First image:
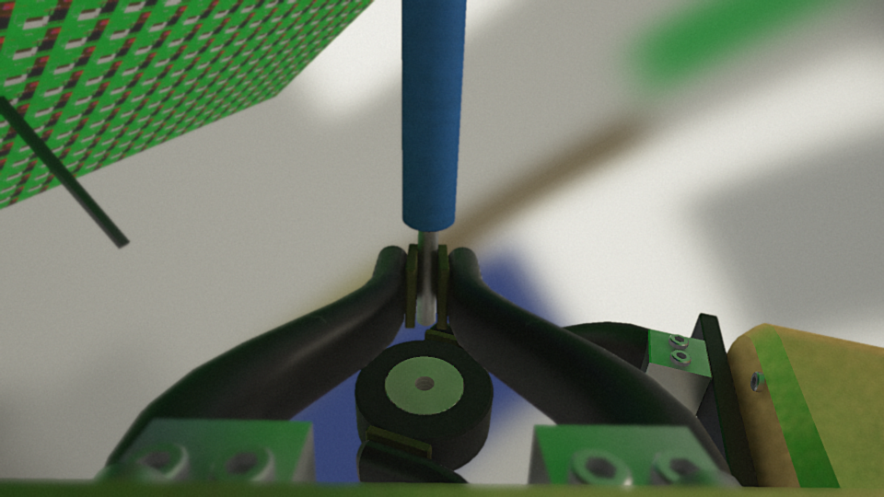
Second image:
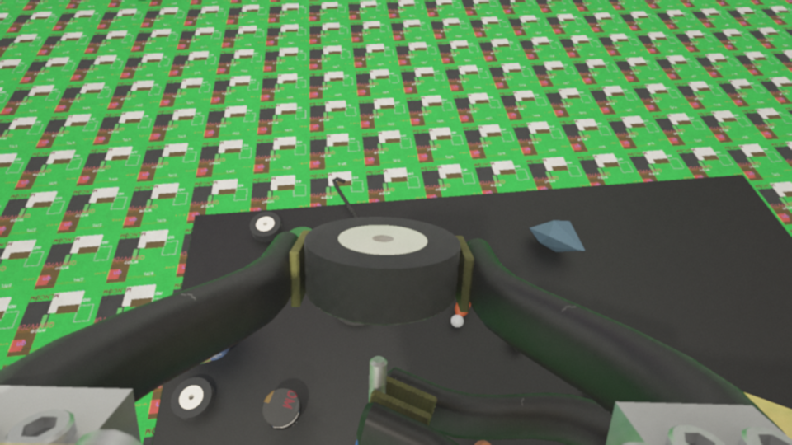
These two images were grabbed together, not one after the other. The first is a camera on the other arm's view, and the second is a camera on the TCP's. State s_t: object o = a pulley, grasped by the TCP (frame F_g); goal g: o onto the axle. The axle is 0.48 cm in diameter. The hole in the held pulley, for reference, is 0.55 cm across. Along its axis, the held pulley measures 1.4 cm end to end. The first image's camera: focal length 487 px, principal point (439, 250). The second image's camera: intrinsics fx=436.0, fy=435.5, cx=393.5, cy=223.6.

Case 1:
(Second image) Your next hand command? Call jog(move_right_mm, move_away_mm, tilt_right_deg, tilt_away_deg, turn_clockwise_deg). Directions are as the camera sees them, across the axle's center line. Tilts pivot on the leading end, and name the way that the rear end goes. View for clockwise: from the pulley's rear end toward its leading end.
jog(0.0, 0.0, 0, 0, 0)
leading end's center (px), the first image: (424, 383)
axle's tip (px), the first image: (426, 322)
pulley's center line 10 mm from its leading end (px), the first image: (423, 408)
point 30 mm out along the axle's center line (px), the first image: (424, 404)
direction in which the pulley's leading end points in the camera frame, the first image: [0.03, -0.87, -0.50]
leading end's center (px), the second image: (381, 288)
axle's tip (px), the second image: (378, 359)
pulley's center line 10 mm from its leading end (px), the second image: (382, 252)
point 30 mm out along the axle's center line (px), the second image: (382, 258)
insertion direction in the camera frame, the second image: [-0.04, 0.95, 0.30]
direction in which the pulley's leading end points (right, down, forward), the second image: [-0.04, 0.95, 0.30]
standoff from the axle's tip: 21.5 mm
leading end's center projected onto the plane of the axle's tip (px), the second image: (378, 359)
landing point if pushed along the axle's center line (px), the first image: (426, 322)
